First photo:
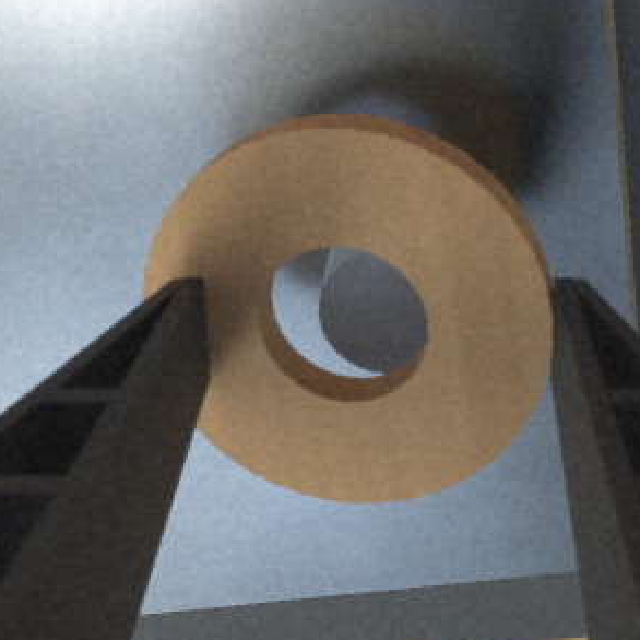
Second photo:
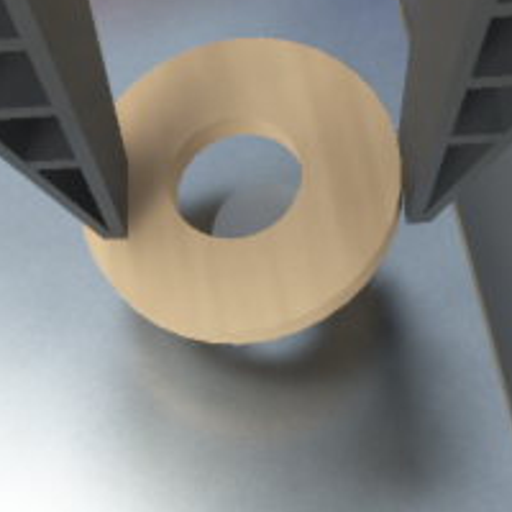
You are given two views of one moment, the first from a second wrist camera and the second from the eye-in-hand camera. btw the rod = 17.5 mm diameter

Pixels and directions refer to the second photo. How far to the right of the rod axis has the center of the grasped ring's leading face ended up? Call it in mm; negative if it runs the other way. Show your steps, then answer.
Leading end at x=241, y=192, rod at x=269, y=233
Gap along the axis ≈ 6.2 mm
Pushed straight on, it lands at x=242, y=209
Its miss has a component of 24.2 px to the left
Scale that way ≈ 6.46 px/mm
Offset = 24.2 / 6.46 = 3.7 mm
So: -3.7
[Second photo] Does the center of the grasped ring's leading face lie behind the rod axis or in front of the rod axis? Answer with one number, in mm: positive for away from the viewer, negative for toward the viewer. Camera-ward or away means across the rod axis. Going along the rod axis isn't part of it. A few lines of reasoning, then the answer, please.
The second photo: leading end at x=241, y=192, rod at x=269, y=233
The first photo: leading end at x=353, y=303, rod at x=388, y=312
Let g be the gap along the axis, d the offset away from the second photo's camera, and s the offset to the right in the second photo
s ≈ -3.8 mm
In the second photo it looks 6.4 mm out along the axis: 0.4 g + 0.91 d + 0.02 s = 6.4
In the first photo it looks -0.6 mm out along the axis: 0.46 g - 0.88 d - 0.1 s = -0.6
Solving: g = 6.2 mm, d = 4.4 mm
So: 4.4
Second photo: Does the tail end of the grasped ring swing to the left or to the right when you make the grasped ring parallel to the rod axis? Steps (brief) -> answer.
Leading end at x=241, y=192
10 mm back along its center line: x=228, y=163
If it were straight, that would be at x=238, y=162
The difference has a component of 9.4 px to the left
At about 6.98 px/mm, that's 9.4 / 6.98 = 1.3 mm
Its tail end leans asin(1.3 / 10) = 7° that way, so its leading end points to the right
So: Right
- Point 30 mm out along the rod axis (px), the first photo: x=375, y=450
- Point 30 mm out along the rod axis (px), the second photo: x=264, y=140
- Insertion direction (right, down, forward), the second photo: [0.11, 0.43, 0.90]
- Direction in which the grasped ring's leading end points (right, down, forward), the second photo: [0.24, 0.41, 0.88]
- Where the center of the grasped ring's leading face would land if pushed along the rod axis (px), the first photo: x=356, y=280
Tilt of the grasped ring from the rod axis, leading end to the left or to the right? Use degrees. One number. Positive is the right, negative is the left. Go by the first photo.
8
